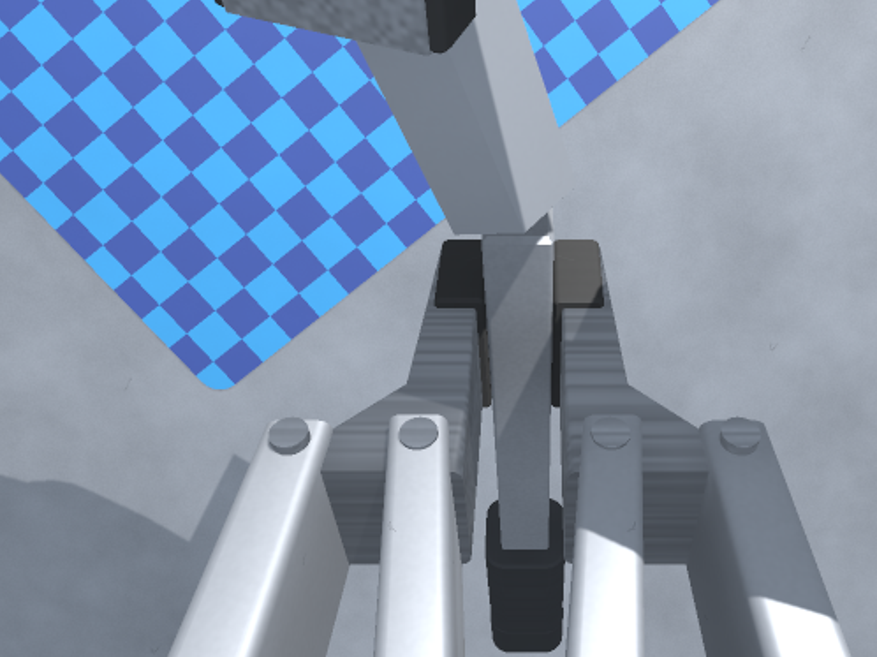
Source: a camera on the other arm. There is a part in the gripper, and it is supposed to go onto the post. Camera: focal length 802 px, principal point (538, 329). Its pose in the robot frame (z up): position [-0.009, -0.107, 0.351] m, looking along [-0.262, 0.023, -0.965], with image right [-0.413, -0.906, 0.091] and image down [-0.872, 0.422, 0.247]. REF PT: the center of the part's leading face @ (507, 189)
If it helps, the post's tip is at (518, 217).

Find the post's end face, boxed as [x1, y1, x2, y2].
[486, 199, 548, 236]
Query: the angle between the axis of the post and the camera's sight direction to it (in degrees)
52°
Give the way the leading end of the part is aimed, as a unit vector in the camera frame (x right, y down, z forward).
[0.28, 0.62, 0.73]
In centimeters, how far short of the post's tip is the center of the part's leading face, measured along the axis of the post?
0.50 cm
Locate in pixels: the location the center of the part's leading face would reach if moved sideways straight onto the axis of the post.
(517, 186)
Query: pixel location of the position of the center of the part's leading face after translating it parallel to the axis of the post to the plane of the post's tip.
(509, 220)
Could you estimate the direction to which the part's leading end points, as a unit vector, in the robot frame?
[-0.85, 0.02, -0.52]
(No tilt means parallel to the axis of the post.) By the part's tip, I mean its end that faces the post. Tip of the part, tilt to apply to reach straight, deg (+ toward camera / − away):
3°
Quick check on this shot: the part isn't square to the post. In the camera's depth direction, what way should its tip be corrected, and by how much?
Toward the camera, 3°
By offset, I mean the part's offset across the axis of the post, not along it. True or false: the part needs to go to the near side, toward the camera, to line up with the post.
False
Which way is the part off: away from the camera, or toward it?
toward
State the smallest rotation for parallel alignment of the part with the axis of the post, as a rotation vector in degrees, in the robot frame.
[9, -2, -14]
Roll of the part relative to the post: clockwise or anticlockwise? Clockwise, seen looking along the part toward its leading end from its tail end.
Clockwise
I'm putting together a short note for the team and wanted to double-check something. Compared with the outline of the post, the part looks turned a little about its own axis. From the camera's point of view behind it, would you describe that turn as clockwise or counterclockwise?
Clockwise
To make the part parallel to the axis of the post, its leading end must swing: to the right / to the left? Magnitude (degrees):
Left, 17°
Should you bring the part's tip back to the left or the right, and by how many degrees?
The left, 17°
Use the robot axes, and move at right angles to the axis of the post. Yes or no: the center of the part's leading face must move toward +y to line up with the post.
No
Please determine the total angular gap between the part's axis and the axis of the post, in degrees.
17°
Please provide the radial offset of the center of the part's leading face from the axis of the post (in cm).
0.14 cm
